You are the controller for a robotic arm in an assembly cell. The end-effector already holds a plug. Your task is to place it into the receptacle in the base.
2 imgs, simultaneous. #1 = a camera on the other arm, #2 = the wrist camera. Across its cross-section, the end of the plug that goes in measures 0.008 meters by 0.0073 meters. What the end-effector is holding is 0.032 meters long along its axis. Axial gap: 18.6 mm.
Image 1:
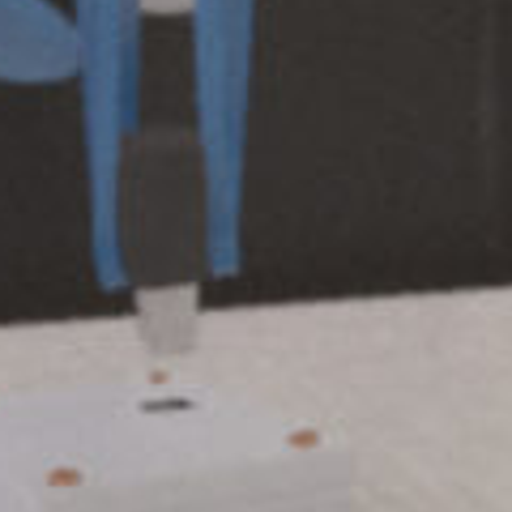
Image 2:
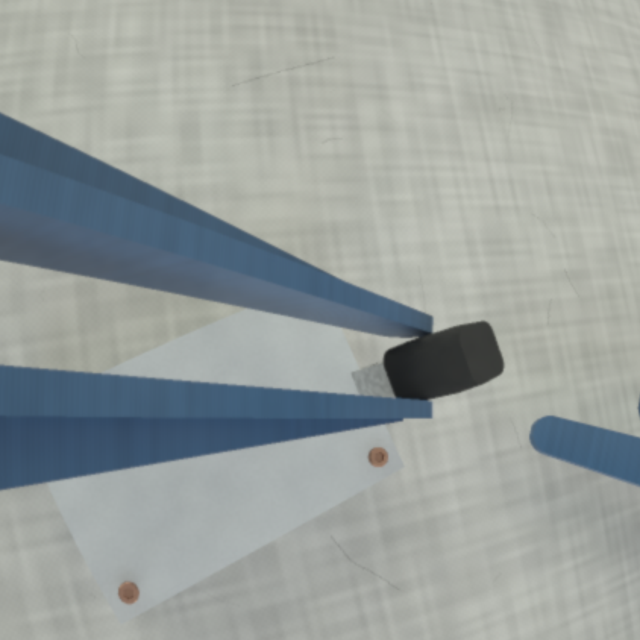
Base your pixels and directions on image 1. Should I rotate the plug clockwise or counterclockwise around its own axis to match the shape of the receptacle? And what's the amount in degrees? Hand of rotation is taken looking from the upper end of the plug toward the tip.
counterclockwise, 2°
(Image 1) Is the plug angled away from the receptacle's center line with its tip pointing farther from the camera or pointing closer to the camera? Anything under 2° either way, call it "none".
farther
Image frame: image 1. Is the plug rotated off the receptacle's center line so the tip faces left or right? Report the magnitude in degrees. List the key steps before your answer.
Tip at (166, 345)
30 mm back along its center line: (161, 155)
If it were straight, that would be at (152, 144)
The difference has a component of 7.7 px right
At about 6.96 px/mm, that's 7.7 / 6.96 = 1.1 mm
Its upper end leans asin(1.1 / 30) = 2° that way, so its tip points left
Final answer: left, 2°
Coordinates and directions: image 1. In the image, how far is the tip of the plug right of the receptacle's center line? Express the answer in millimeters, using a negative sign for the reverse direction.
+0.7
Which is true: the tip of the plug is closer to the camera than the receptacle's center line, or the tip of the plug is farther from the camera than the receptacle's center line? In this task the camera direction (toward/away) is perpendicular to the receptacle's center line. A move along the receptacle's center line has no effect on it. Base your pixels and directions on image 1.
closer
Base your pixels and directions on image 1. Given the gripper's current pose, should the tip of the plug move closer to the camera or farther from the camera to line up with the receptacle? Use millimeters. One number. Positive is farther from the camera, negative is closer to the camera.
+44.5
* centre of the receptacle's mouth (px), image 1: (166, 405)
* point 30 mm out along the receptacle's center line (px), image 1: (155, 250)
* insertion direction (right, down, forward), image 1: [0.06, 0.98, 0.20]
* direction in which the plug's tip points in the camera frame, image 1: [0.01, 0.86, 0.51]
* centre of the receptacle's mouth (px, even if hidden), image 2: (158, 411)
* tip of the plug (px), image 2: (369, 383)
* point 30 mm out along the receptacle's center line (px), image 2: (162, 398)
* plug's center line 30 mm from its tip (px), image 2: (472, 354)
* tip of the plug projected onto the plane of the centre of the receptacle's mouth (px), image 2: (342, 392)
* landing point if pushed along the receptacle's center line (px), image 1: (174, 463)
